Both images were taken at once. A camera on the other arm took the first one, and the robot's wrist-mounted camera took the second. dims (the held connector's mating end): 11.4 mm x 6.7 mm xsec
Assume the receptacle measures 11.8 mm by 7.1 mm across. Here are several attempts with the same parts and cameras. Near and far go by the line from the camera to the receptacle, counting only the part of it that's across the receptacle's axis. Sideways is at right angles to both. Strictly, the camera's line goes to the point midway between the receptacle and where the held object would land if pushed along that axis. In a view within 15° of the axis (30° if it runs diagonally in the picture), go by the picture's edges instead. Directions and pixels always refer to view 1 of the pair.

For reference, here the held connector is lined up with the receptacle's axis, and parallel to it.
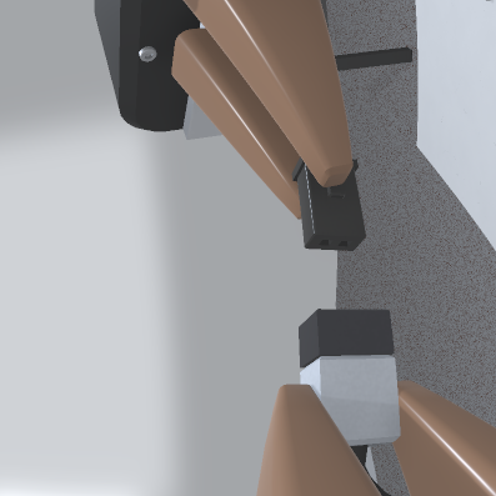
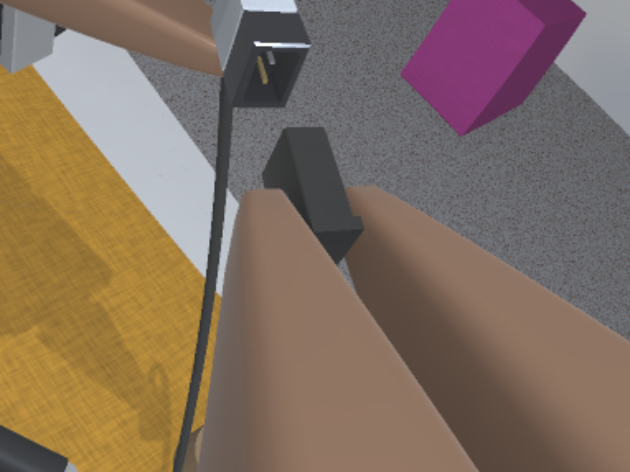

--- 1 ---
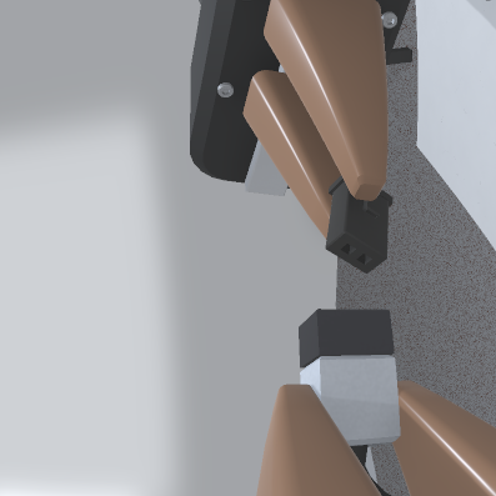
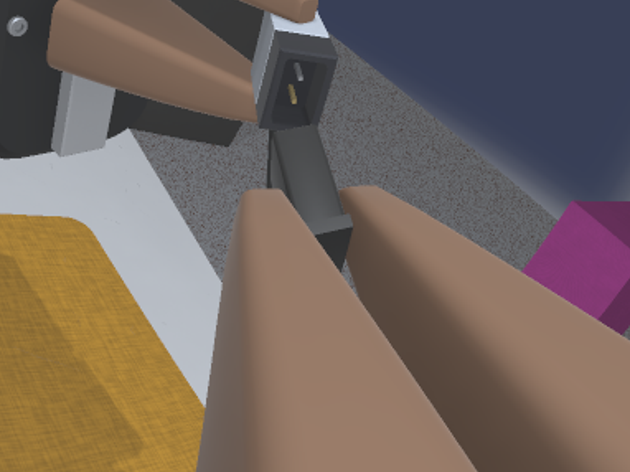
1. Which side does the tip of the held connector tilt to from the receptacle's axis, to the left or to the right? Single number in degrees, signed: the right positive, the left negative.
-10

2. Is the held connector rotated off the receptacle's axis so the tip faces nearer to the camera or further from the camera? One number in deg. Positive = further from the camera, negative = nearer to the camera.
-19

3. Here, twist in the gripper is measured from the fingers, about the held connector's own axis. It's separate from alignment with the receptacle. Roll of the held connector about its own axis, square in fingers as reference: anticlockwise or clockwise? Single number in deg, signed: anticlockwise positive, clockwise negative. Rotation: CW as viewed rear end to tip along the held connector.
17

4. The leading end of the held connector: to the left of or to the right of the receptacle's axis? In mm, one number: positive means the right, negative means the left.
4
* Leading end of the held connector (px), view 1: (356, 254)

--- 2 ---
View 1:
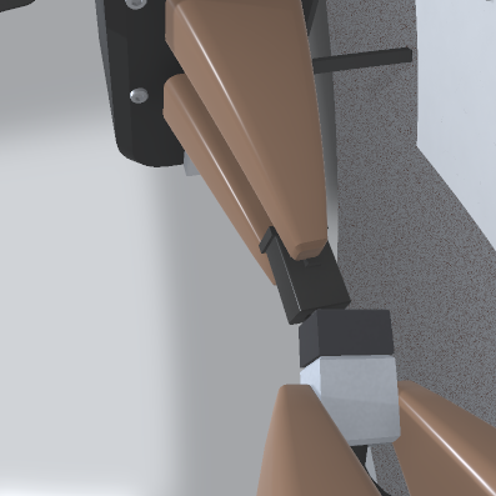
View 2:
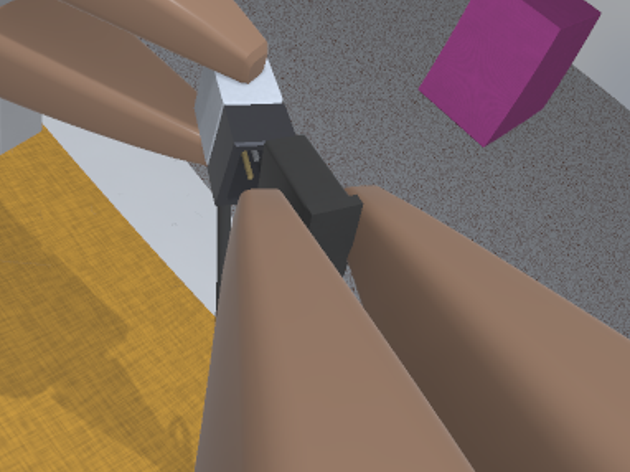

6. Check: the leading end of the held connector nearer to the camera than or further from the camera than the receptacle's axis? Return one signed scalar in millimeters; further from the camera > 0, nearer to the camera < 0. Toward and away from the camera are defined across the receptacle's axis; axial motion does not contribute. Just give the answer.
1

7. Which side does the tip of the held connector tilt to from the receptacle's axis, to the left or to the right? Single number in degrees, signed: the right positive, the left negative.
14

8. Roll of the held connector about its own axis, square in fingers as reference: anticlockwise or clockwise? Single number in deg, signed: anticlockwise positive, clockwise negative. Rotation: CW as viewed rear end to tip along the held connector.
8

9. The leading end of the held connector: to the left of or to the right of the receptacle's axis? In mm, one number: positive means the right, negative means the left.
-4
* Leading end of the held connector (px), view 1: (320, 314)

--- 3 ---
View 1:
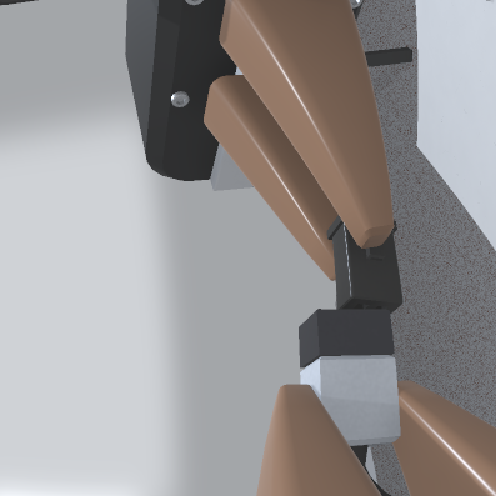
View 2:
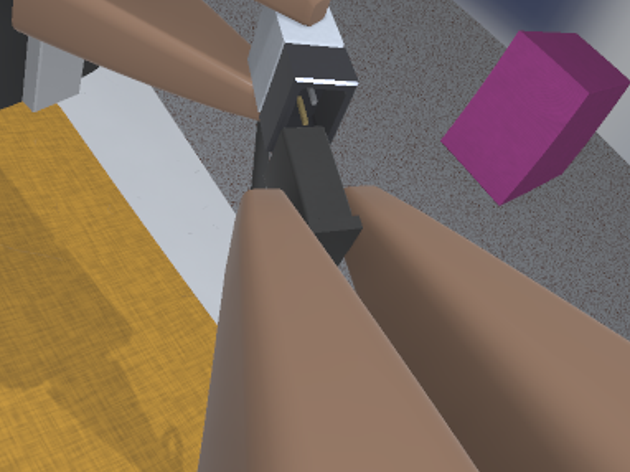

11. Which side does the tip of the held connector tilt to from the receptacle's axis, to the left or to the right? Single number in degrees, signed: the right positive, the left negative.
-1

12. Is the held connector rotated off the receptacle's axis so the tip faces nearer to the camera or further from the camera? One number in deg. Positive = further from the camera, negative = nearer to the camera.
-6

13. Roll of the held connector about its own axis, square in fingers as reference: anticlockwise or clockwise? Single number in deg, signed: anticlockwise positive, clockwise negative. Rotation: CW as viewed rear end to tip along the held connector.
3

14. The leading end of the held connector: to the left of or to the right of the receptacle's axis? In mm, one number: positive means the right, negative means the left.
5
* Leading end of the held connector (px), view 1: (370, 308)

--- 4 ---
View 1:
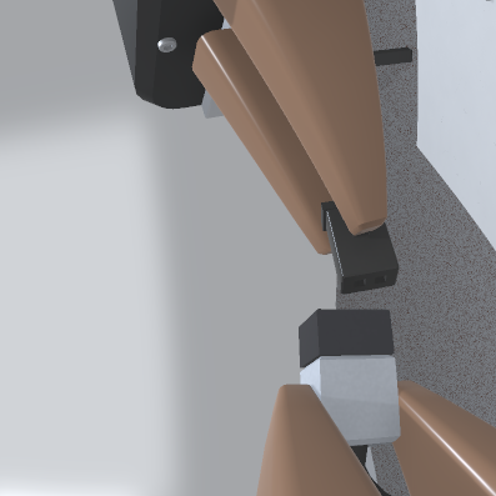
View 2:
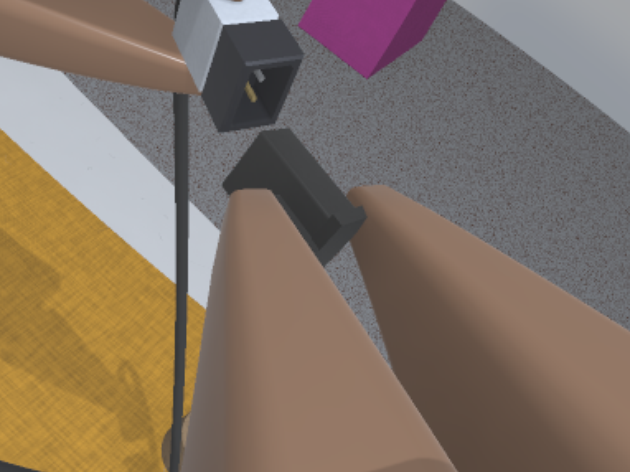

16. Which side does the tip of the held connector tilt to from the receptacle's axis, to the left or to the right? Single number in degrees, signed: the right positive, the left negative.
6

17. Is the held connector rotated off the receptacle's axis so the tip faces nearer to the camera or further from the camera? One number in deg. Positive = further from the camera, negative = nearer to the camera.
-10

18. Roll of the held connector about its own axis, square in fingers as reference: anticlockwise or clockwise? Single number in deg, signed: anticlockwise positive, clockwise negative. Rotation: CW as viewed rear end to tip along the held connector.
-19

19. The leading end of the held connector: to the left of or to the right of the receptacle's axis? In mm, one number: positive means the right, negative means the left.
6
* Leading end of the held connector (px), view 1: (370, 281)
